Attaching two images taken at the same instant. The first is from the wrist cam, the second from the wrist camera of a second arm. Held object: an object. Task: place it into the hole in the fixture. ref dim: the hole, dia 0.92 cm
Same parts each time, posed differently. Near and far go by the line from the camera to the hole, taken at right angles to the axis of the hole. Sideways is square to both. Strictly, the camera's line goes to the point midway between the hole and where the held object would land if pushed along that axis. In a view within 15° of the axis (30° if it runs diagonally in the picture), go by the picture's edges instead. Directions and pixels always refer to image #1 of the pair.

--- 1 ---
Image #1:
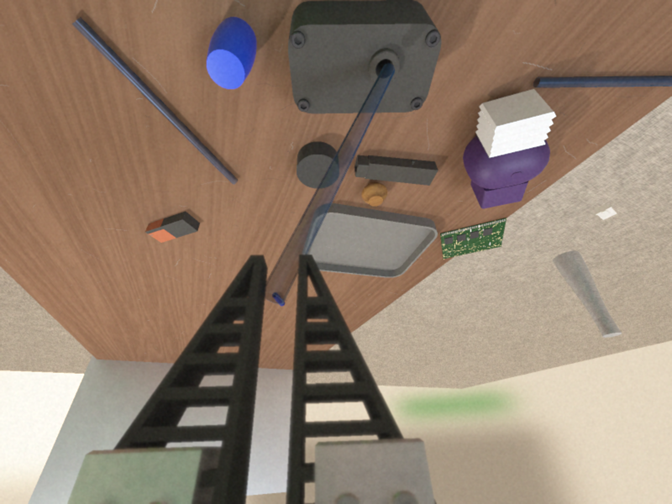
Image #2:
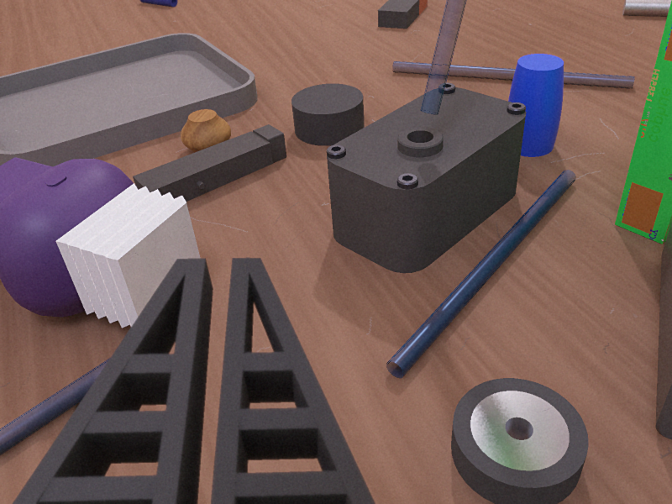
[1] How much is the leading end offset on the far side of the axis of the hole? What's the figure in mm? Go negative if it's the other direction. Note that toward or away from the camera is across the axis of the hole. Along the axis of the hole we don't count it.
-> -3

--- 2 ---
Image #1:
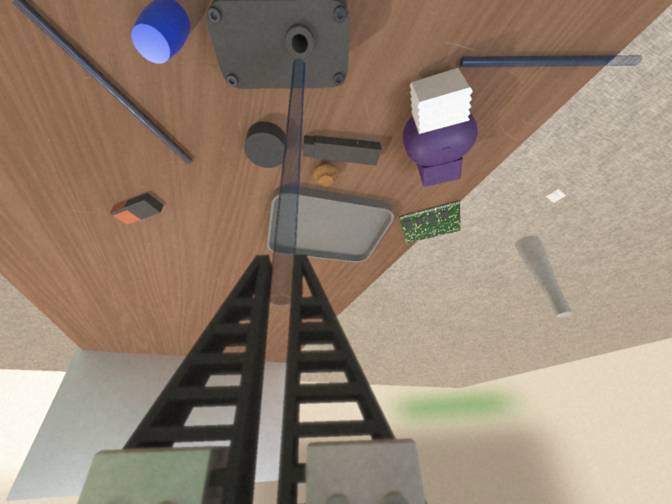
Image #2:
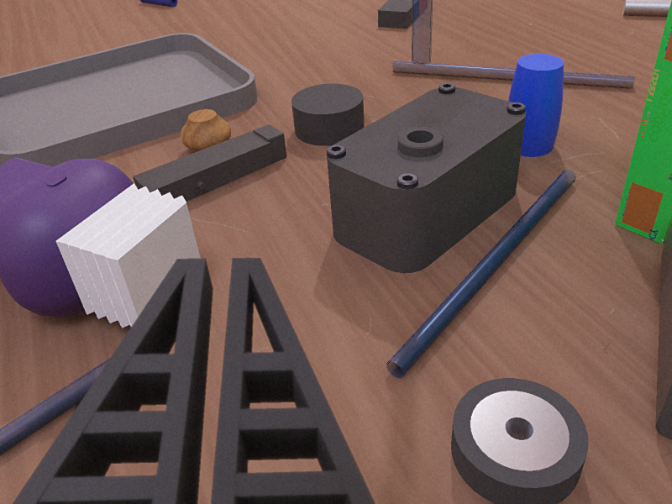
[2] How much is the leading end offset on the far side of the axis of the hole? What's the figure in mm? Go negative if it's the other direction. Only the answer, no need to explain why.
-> -1
